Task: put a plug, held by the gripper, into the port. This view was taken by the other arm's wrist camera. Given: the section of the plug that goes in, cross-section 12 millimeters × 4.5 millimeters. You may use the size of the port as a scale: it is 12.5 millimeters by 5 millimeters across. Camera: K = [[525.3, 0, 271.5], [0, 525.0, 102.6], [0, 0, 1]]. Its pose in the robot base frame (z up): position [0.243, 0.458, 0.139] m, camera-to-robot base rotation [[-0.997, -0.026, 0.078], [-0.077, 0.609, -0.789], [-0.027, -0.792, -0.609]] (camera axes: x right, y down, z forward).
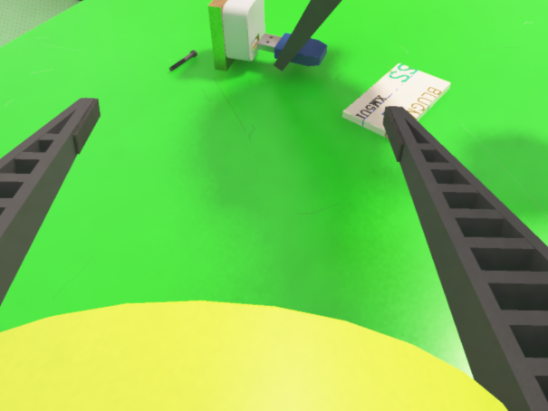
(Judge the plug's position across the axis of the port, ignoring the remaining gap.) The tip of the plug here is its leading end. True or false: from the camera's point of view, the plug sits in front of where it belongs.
False

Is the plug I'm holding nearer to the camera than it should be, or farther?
It's farther than it should be.

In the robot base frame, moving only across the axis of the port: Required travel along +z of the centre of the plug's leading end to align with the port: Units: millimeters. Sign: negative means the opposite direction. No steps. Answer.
0.5

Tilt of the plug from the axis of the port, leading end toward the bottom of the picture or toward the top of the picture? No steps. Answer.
Up

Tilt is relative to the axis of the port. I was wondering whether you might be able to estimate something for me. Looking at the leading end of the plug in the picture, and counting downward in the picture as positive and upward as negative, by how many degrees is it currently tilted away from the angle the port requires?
-4.2°

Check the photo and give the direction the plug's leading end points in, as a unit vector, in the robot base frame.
[0.95, -0.30, 0.04]

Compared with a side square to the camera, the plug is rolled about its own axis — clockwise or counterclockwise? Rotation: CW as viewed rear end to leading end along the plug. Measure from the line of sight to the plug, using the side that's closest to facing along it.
Counterclockwise

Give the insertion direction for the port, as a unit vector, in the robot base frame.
[0.97, -0.24, 0.00]

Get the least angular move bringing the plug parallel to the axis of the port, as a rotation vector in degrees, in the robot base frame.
[1, 2, 4]

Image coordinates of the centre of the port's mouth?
[255, 42]

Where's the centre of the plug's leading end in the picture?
[260, 40]

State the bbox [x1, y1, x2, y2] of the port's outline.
[251, 33, 259, 51]

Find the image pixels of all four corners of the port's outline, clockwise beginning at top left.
[258, 33], [259, 40], [252, 51], [251, 44]

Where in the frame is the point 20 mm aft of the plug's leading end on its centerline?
[292, 48]

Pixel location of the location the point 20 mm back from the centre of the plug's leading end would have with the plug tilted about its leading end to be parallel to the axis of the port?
[292, 45]

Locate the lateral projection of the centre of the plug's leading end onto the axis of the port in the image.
[258, 43]
